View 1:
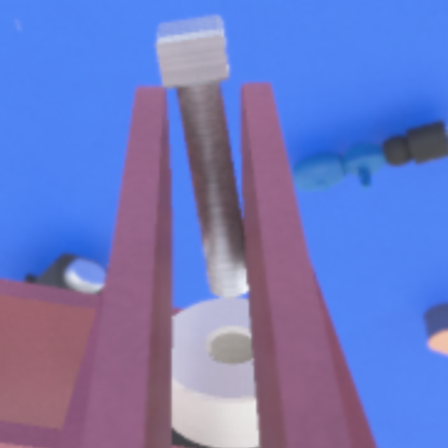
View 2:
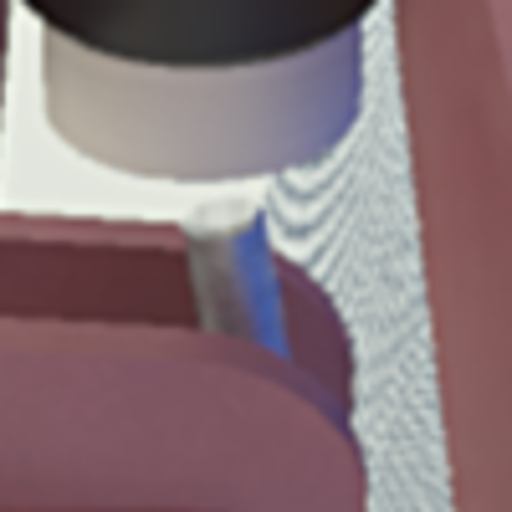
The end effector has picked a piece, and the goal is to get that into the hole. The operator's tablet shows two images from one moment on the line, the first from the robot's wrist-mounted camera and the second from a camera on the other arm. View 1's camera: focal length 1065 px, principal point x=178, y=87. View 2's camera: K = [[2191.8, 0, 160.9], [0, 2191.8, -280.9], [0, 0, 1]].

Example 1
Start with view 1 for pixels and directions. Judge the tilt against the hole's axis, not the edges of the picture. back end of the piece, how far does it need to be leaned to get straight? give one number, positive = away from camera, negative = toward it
-8.8°
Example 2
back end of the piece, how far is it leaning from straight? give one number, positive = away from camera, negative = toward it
+8.8°
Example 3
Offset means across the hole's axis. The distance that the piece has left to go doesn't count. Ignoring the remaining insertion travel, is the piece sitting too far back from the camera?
Yes.
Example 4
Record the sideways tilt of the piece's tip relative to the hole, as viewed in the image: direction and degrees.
Right, 7.1°
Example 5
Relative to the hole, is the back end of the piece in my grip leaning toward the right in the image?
No
